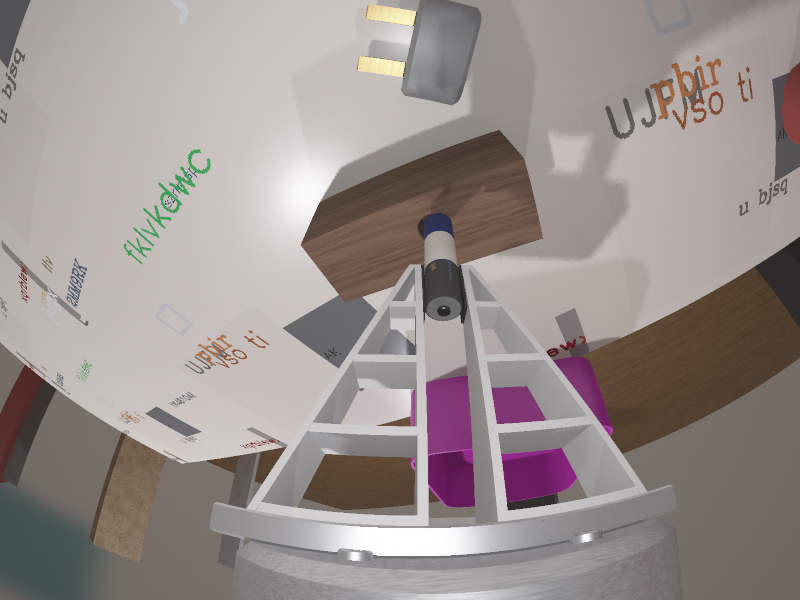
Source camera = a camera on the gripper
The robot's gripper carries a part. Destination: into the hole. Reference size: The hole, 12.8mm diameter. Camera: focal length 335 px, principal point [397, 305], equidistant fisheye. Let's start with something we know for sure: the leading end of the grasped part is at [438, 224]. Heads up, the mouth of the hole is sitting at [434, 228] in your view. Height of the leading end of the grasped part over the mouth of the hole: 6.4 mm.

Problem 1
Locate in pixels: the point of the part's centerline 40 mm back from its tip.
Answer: [443, 299]
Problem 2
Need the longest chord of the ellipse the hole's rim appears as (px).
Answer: 32 px
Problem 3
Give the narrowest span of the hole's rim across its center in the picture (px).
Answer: 27 px
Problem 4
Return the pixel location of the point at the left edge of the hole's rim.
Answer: [418, 230]
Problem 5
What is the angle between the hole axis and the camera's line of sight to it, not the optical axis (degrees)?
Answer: 32°
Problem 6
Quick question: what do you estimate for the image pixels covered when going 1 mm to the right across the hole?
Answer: 2.5
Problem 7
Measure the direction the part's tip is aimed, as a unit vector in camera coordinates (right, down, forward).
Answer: [0.06, -0.71, 0.70]
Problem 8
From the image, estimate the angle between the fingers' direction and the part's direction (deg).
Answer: 4°
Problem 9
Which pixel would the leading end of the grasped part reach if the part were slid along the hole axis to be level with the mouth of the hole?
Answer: [436, 216]
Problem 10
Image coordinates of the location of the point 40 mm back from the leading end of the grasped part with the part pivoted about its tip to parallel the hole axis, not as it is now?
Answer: [447, 299]
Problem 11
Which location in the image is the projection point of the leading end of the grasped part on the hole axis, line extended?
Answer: [435, 236]
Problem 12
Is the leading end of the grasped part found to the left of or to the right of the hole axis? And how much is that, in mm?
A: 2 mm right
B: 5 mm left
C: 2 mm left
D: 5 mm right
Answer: A
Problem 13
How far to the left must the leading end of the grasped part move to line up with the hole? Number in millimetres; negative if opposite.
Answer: 2
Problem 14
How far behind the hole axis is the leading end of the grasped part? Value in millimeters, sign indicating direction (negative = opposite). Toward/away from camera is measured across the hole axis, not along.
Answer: -5
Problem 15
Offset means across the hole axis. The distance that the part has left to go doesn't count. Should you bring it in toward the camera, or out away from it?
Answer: Out away from it
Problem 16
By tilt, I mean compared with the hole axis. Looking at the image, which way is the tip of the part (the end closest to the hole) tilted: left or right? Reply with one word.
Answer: right
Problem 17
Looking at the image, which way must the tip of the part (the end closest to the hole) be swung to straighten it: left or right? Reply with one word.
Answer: left
